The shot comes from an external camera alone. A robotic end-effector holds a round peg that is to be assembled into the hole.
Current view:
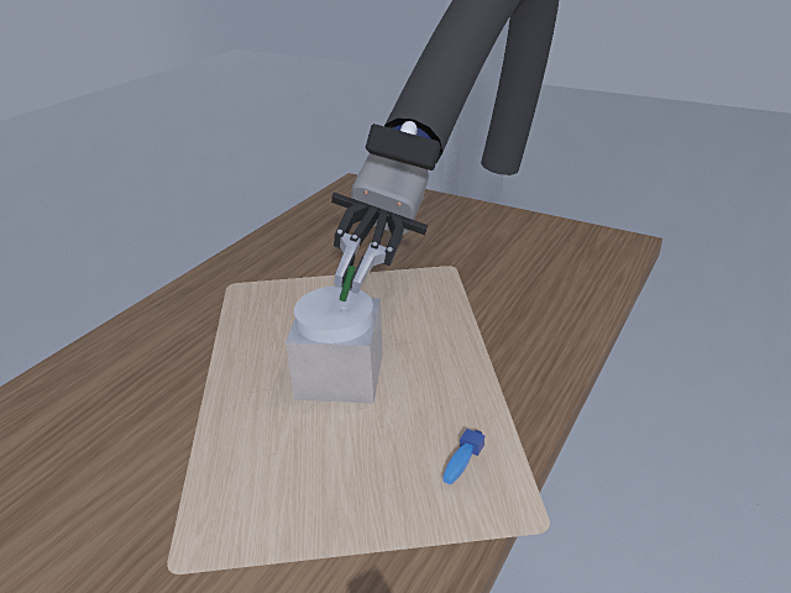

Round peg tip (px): (342, 299)
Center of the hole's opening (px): (344, 309)
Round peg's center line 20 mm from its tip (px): (348, 280)
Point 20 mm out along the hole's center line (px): (342, 292)
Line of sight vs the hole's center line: 56.0 degrees
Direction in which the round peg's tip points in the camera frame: [-0.29, 0.88, 0.38]
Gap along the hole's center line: 12.6 mm
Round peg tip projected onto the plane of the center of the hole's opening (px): (343, 310)

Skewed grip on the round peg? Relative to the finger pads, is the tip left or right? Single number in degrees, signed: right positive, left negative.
0.0

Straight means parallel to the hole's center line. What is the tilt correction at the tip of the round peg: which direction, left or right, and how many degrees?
Right, 19.7°

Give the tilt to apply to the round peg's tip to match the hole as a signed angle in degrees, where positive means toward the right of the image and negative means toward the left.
+19.7°
